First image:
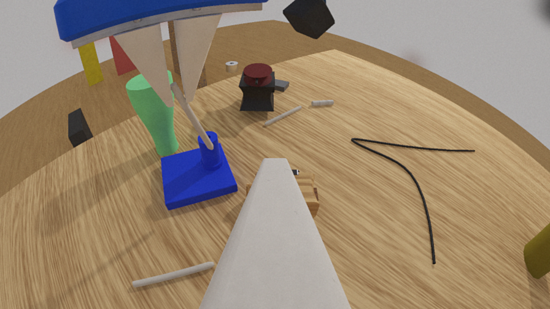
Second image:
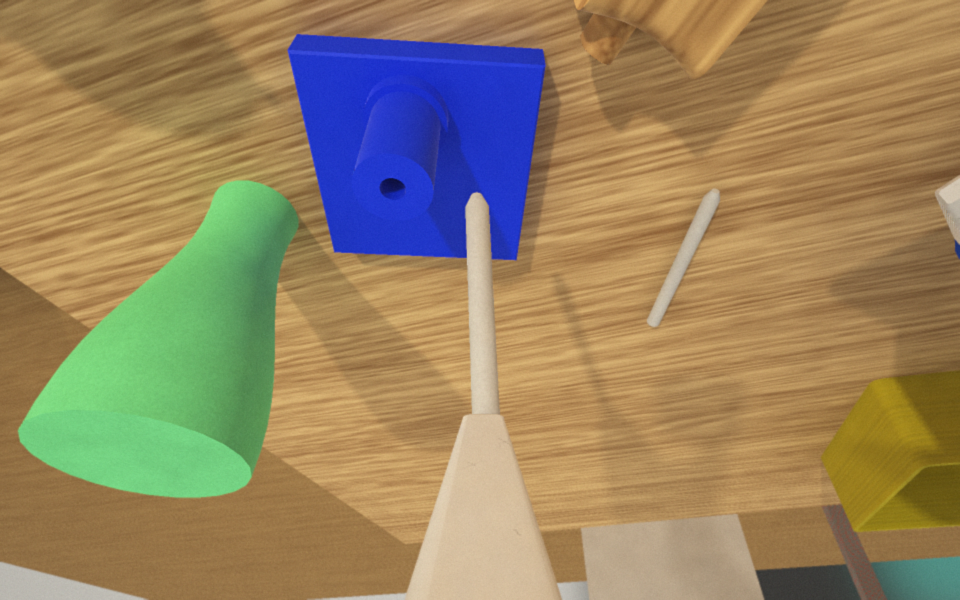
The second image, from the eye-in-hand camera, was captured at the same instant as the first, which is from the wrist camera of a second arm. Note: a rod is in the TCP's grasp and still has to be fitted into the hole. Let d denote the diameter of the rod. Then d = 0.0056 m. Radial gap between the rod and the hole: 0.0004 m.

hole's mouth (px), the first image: (207, 137)
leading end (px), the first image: (211, 148)
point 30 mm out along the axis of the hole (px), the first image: (202, 110)
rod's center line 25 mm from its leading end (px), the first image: (200, 129)
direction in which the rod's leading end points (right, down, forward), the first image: [0.20, 0.59, 0.78]
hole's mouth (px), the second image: (392, 189)
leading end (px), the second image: (476, 196)
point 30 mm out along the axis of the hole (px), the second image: (375, 278)
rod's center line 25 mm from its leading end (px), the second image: (480, 289)
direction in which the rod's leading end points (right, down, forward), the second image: [-0.04, -0.92, 0.40]
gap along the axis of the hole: 2 mm
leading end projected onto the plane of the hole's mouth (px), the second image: (476, 191)
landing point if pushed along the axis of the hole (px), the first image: (212, 150)
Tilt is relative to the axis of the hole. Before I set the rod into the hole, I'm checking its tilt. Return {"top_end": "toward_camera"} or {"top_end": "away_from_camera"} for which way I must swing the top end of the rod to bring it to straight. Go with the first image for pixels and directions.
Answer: {"top_end": "away_from_camera"}
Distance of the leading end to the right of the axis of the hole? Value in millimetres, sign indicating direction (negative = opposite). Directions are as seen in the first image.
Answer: 2
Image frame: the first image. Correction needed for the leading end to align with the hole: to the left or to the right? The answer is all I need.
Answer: left
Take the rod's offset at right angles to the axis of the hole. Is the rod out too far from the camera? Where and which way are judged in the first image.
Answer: No
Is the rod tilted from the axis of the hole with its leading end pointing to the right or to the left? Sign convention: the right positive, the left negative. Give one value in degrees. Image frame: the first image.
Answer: 16
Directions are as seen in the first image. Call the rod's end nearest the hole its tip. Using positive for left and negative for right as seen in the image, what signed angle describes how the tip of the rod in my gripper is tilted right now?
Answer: -16°
